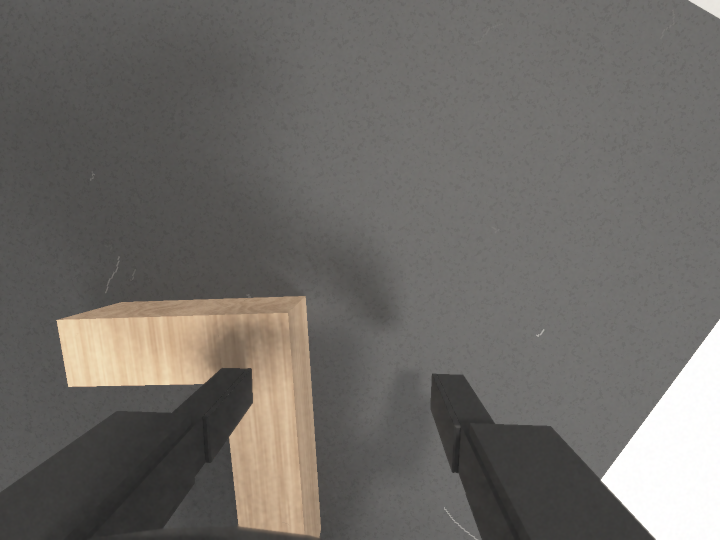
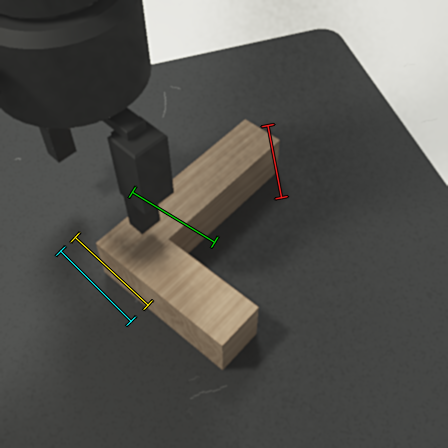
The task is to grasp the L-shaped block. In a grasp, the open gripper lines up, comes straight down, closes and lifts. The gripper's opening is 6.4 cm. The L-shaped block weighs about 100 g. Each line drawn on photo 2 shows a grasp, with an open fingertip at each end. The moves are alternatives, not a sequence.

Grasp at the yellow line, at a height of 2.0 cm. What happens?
A finger hits the L-shaped block on the way in.

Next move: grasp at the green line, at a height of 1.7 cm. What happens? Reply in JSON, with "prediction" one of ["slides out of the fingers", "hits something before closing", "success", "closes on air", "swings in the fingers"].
{"prediction": "success"}
